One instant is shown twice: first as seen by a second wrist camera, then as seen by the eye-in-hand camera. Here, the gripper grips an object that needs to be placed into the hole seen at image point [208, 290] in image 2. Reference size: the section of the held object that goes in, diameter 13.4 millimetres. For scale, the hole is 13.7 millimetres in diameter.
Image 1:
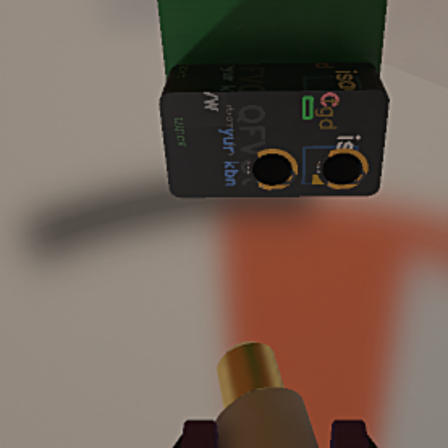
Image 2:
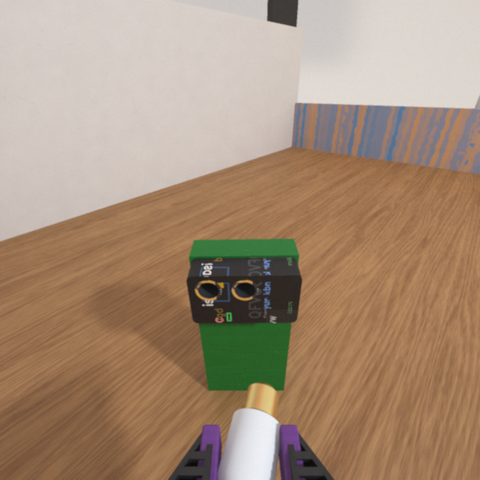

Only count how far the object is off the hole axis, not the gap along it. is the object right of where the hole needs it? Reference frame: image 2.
yes

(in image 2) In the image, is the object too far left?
No
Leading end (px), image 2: (263, 388)
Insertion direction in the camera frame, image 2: [0.01, -0.52, 0.86]

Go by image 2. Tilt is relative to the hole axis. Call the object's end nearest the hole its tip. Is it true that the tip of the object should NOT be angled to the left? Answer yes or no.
no

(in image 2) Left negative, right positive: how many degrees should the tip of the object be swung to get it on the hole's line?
-15.0°
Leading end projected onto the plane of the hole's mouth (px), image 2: (257, 288)
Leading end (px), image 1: (243, 355)
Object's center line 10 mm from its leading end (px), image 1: (254, 399)
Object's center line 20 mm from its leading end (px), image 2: (253, 440)
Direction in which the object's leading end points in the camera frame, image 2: [0.27, -0.49, 0.83]

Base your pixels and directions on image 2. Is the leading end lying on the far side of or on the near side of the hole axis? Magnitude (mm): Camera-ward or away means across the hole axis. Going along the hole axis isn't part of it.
4.1 mm to the near side

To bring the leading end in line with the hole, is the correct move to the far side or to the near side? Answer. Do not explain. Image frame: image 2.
Far side
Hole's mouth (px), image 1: (342, 169)
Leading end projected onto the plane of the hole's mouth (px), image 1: (249, 174)
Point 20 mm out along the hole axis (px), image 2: (204, 313)
